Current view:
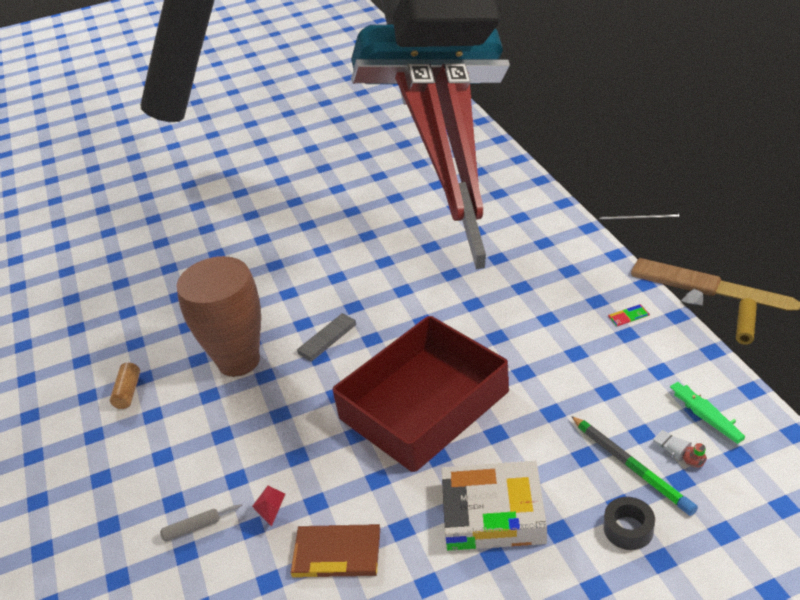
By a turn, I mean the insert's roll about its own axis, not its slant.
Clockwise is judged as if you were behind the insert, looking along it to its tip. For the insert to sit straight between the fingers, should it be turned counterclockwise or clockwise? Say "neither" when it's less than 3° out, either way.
counterclockwise

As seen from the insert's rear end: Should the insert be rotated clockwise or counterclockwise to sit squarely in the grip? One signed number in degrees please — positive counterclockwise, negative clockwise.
15
